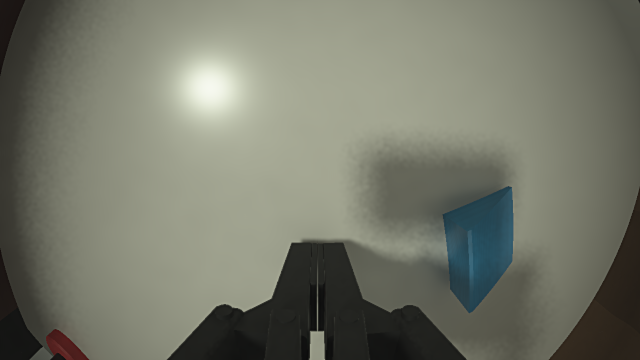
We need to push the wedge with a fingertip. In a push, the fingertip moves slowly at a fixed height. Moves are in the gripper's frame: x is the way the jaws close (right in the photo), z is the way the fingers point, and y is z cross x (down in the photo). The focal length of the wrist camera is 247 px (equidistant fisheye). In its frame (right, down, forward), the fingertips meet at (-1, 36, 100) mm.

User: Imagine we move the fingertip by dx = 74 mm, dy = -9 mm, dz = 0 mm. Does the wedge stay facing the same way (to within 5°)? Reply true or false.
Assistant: false
